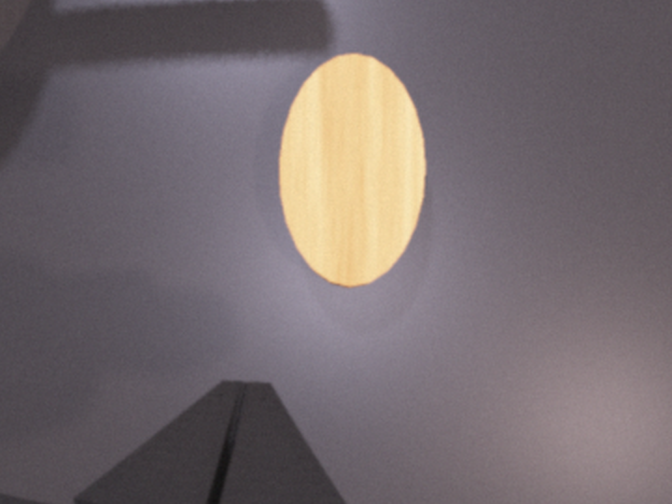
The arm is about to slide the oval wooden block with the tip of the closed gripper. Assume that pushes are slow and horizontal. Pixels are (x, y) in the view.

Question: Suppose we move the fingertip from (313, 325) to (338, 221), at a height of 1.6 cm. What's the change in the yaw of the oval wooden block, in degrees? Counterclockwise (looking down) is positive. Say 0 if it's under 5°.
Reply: 0
